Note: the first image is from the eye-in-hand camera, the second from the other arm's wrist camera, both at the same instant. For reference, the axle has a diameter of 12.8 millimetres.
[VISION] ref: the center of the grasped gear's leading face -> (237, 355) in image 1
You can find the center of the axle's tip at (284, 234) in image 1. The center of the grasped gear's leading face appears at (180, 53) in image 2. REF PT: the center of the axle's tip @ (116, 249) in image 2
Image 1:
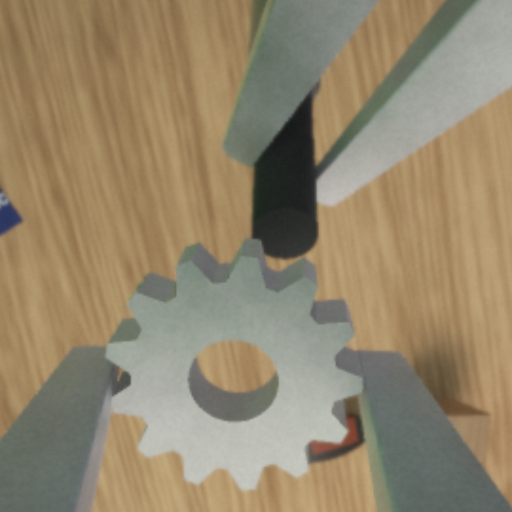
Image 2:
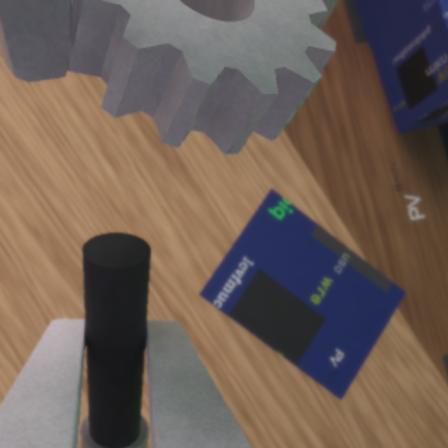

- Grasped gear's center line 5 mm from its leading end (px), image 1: (235, 368)
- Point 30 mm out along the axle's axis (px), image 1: (285, 360)
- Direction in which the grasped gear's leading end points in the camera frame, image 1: [0.04, -0.43, 0.90]
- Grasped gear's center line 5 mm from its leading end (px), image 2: (193, 21)
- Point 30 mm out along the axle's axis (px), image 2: (118, 71)
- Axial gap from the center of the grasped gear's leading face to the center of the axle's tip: 32.4 mm
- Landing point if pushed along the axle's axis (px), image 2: (164, 249)
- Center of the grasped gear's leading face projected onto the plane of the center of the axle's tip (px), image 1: (244, 215)
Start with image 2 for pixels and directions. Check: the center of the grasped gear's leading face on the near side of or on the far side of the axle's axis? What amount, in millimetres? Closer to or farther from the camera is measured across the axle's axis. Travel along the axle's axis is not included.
Far side, 0.5 mm
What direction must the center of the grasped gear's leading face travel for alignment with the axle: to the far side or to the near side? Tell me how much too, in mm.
Near side, 0.5 mm
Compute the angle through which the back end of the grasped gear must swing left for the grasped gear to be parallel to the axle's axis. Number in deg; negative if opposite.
17
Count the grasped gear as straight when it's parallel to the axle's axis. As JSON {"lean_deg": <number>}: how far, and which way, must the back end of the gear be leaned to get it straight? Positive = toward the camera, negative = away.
{"lean_deg": -24}
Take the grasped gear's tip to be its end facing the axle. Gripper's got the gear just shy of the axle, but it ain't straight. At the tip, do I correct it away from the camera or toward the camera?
Toward
